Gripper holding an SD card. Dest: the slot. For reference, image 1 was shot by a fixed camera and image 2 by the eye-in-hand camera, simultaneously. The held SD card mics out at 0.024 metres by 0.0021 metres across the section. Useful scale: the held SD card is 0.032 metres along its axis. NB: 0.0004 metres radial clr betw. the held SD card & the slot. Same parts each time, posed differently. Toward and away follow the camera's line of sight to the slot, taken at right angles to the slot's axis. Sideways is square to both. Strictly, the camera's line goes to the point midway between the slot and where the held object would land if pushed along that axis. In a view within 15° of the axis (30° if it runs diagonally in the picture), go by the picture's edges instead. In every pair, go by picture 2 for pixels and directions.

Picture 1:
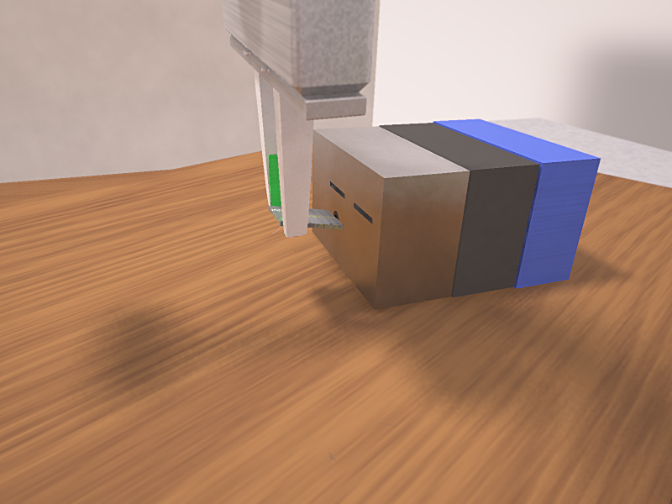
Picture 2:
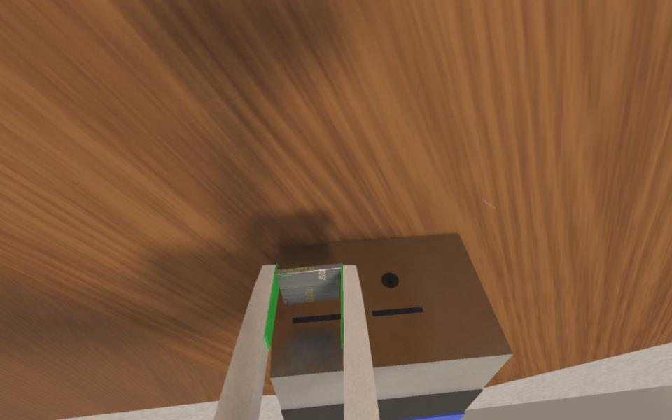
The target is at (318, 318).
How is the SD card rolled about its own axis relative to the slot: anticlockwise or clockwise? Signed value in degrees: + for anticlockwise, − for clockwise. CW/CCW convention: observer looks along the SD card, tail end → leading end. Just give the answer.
2
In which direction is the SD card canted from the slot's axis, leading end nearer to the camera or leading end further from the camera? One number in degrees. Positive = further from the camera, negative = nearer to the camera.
10
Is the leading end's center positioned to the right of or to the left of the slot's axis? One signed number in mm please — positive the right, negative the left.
-2
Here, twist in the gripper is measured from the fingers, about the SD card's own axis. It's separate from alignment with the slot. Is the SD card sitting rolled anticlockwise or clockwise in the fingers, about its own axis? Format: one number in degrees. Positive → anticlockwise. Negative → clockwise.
7
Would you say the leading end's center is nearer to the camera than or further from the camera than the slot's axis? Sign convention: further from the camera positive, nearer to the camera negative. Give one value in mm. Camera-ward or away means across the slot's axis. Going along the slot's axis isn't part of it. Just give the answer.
1
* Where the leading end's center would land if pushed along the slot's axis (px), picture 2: (313, 317)

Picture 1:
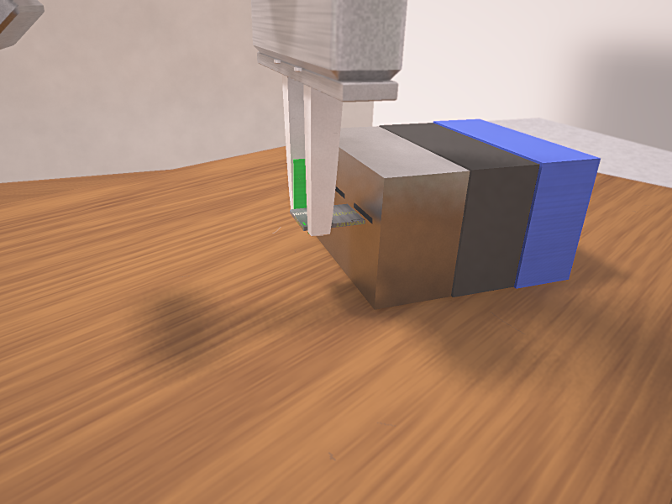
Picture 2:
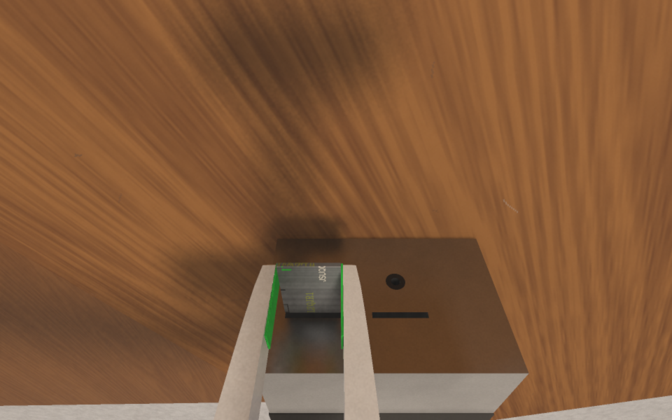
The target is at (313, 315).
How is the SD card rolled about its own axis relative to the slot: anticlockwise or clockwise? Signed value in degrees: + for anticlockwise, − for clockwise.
0
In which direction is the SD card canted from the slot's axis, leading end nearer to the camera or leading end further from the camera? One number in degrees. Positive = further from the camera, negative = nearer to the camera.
0
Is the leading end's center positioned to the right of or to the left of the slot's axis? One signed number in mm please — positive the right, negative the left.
0
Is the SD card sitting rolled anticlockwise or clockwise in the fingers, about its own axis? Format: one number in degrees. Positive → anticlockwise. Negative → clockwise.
0
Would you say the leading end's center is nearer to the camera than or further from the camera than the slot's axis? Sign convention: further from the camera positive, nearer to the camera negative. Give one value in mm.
0
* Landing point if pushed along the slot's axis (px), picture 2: (313, 315)

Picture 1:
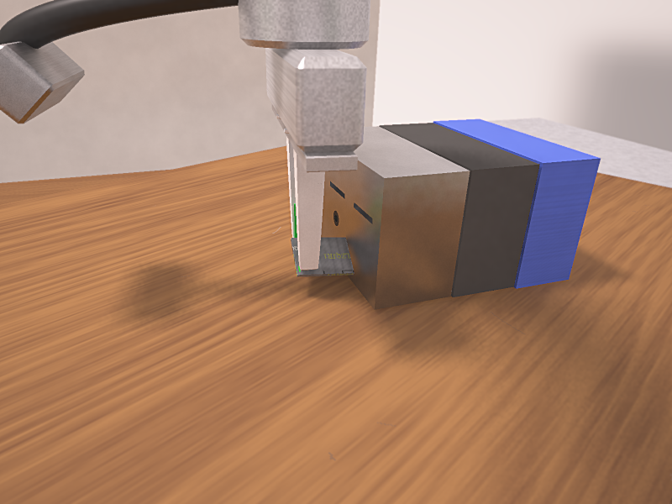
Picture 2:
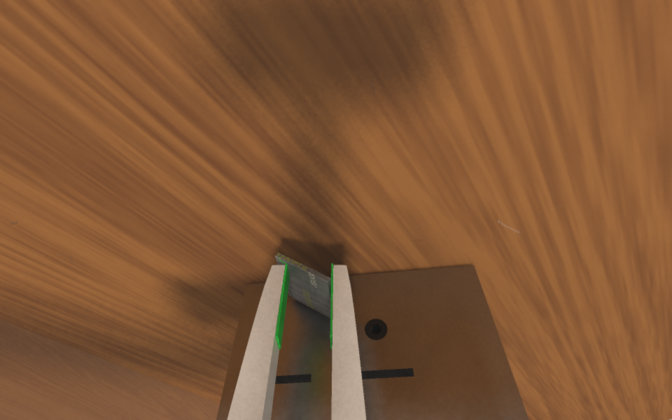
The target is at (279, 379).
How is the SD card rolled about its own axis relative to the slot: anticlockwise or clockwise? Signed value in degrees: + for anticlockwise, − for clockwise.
-31
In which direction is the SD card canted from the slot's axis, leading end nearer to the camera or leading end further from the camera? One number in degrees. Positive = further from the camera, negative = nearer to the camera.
6
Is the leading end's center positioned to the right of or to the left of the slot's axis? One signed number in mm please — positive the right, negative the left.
24
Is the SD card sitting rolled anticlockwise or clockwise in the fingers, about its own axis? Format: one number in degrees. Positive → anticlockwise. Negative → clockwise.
-31
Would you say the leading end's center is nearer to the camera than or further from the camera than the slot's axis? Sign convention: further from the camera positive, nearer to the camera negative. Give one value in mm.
21
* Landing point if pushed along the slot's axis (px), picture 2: (313, 307)

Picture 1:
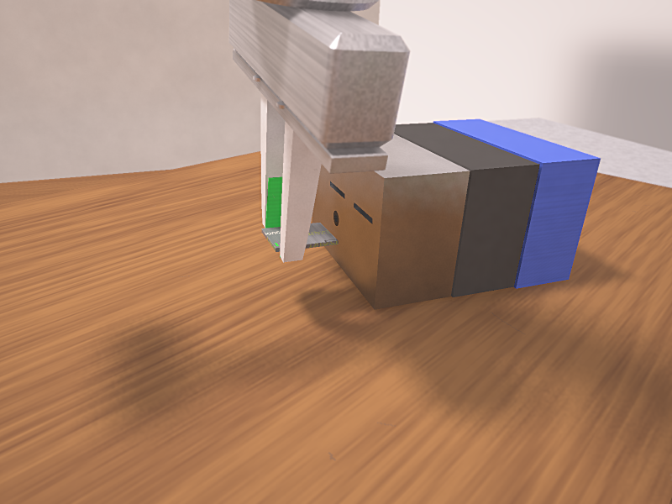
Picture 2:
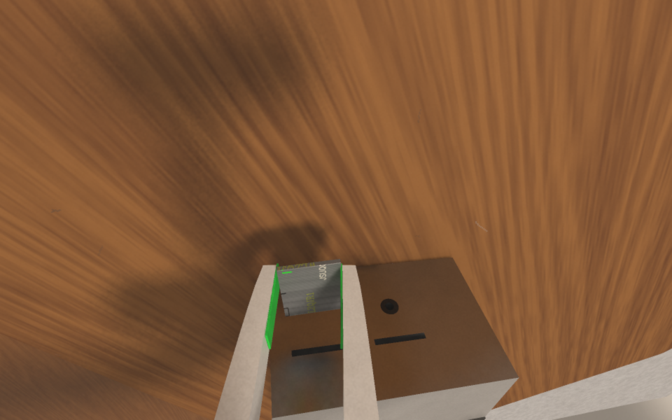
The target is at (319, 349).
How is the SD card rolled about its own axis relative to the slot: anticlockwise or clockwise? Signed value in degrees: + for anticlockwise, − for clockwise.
-1
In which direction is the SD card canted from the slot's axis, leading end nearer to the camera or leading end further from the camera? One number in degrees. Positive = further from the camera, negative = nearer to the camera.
2
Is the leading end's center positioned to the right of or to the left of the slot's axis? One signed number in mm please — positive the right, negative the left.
-3
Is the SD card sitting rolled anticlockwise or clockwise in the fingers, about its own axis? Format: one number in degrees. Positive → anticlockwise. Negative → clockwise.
9
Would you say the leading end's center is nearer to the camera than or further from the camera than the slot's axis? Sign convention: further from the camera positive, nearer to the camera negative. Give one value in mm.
8
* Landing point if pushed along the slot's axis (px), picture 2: (312, 333)

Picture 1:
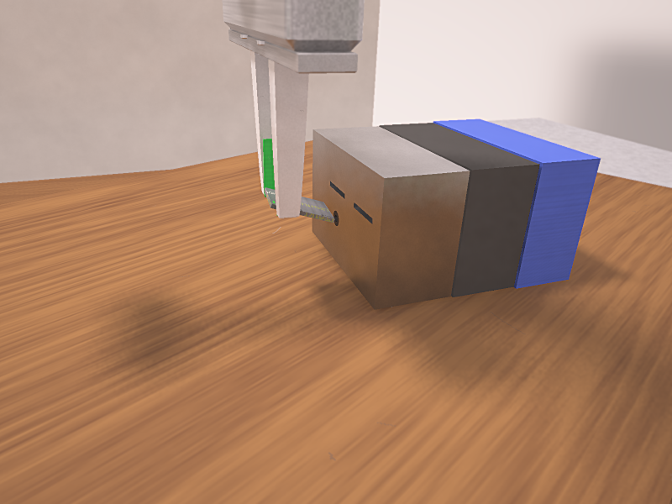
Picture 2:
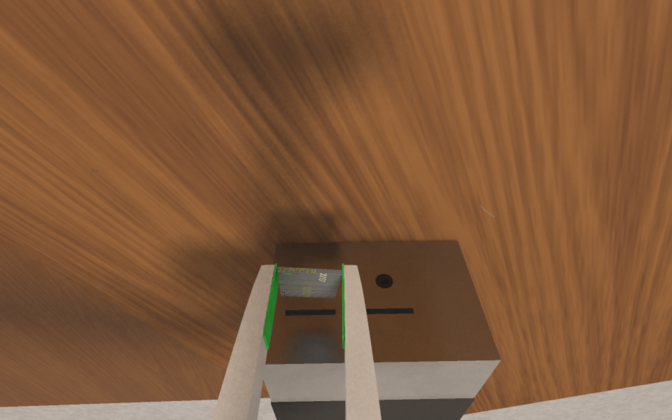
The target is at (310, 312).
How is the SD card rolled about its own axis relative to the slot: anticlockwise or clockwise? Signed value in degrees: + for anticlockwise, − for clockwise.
-1
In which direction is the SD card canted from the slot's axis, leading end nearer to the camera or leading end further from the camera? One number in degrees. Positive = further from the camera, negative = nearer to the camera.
18
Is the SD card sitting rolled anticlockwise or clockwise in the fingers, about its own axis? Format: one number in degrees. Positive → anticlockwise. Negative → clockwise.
-1
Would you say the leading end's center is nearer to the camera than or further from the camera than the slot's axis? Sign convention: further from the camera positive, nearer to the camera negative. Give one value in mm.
-2
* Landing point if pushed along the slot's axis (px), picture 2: (310, 316)
